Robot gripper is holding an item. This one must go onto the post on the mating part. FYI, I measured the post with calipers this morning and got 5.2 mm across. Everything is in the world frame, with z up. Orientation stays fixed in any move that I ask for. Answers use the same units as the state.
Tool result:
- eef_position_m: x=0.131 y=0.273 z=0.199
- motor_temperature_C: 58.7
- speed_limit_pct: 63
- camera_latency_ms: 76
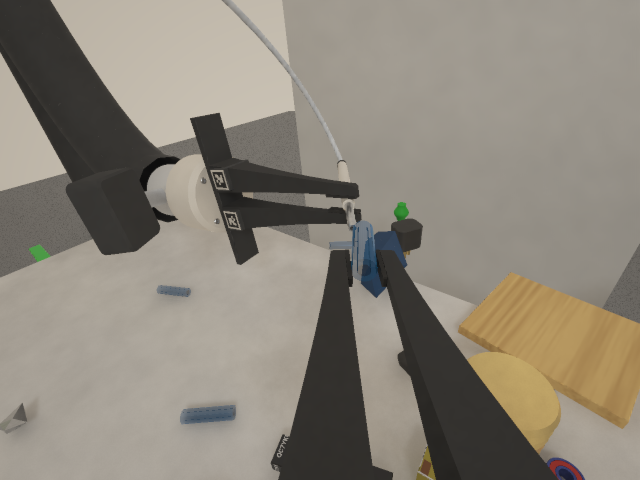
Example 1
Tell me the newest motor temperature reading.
58.7 C
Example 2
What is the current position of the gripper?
x=0.131 y=0.273 z=0.199
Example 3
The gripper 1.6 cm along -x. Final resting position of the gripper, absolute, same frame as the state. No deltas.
x=0.115 y=0.273 z=0.199
